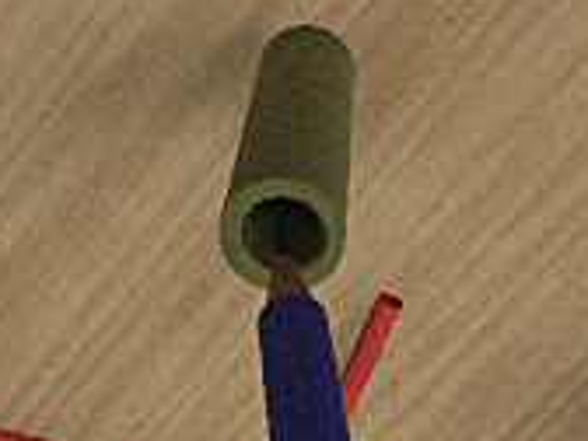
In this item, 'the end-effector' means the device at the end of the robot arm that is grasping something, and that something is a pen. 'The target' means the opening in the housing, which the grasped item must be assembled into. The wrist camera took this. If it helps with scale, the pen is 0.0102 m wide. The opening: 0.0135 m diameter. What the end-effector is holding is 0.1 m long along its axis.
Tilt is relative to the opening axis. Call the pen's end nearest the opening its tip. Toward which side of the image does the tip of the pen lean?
Left

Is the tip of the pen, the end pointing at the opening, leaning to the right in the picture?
No

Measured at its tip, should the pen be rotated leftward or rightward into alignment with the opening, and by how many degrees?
Rightward, 9°
